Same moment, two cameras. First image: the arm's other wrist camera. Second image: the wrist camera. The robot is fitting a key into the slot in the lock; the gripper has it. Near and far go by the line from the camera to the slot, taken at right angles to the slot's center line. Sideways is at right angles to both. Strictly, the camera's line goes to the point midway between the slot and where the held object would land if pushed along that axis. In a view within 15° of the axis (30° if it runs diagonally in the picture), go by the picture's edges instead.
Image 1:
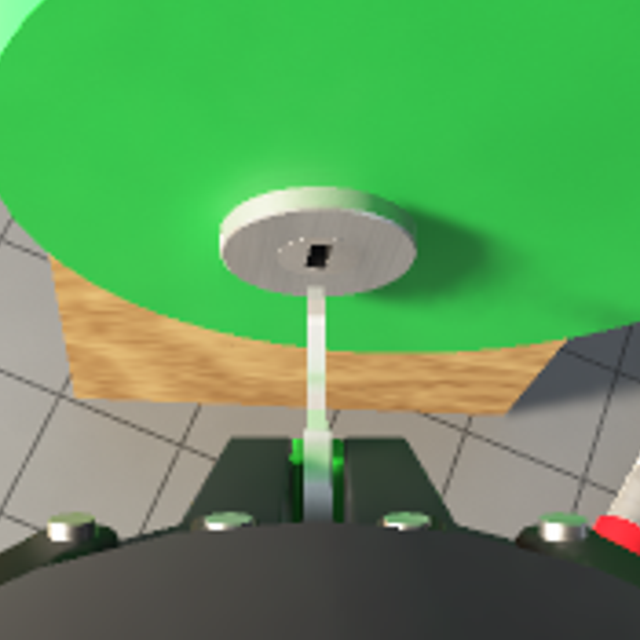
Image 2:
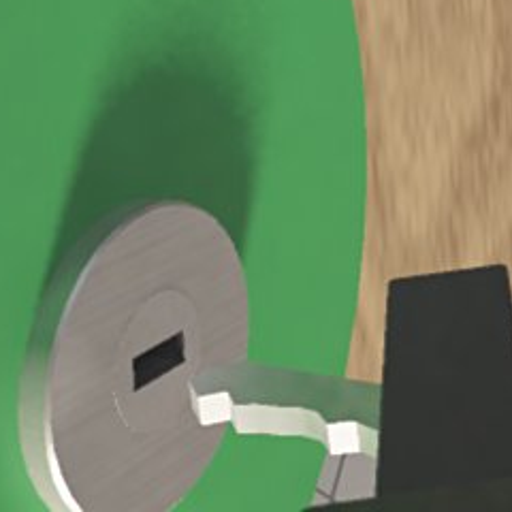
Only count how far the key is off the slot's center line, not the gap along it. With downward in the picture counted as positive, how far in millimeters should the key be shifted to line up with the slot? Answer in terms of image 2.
-1.9 mm
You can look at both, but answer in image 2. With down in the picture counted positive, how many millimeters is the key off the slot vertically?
1.9 mm
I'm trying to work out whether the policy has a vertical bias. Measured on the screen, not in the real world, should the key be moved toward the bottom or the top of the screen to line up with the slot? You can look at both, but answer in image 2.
Top
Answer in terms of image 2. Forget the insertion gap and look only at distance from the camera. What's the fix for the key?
Move it away from the camera.
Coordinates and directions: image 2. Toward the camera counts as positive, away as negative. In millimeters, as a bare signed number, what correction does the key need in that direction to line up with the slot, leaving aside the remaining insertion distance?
-2.0
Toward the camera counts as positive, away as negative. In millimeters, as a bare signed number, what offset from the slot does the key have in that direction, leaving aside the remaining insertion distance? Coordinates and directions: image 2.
2.0
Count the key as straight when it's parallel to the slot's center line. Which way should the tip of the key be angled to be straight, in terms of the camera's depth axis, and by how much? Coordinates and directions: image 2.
Toward the camera, 2°
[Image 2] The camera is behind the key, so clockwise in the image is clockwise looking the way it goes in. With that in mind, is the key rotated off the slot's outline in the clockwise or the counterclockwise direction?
It's rotated off in the counterclockwise direction.
